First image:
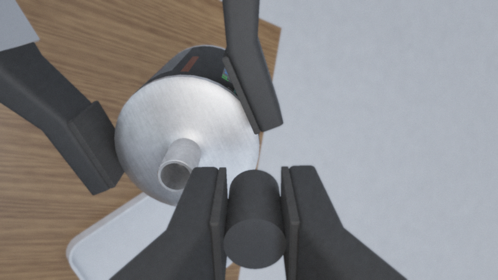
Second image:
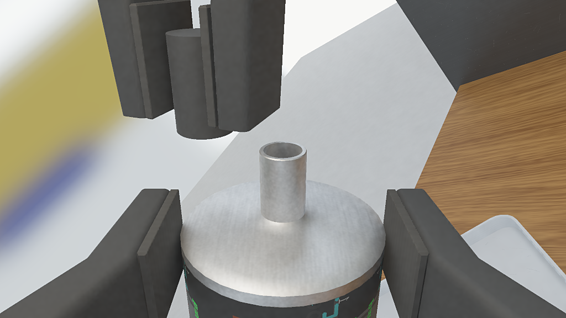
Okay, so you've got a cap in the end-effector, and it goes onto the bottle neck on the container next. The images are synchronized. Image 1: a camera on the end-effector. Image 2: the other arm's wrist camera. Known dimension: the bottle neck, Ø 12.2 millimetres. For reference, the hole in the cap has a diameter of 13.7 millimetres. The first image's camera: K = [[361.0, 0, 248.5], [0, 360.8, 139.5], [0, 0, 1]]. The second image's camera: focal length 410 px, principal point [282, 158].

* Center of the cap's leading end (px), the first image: [254, 191]
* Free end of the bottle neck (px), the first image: [175, 176]
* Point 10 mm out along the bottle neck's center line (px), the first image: [169, 193]
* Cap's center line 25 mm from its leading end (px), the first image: [254, 240]
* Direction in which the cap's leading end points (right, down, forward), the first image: [0.01, -0.40, 0.92]
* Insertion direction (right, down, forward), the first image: [0.01, -0.40, 0.92]
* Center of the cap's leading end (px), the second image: [206, 129]
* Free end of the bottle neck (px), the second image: [282, 149]
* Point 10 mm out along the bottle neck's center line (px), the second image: [282, 112]
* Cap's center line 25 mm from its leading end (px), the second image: [199, 39]
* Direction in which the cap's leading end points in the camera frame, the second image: [0.00, 0.91, 0.42]
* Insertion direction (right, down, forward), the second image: [0.00, 0.91, 0.42]
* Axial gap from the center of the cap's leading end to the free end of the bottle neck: 0.2 mm
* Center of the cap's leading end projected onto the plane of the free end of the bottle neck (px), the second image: [206, 129]
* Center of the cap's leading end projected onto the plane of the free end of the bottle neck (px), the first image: [254, 190]
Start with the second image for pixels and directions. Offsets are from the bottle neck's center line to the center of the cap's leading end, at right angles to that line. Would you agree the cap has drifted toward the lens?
No
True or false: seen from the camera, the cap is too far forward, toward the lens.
False
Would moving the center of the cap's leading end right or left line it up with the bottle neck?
Right
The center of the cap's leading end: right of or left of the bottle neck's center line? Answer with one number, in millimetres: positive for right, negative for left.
-20.2
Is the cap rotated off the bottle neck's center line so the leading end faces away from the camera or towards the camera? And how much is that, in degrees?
0°
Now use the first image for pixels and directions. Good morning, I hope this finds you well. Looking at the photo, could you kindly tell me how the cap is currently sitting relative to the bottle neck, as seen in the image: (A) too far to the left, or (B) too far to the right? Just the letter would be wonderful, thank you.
B
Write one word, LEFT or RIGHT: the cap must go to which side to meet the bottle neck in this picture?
LEFT
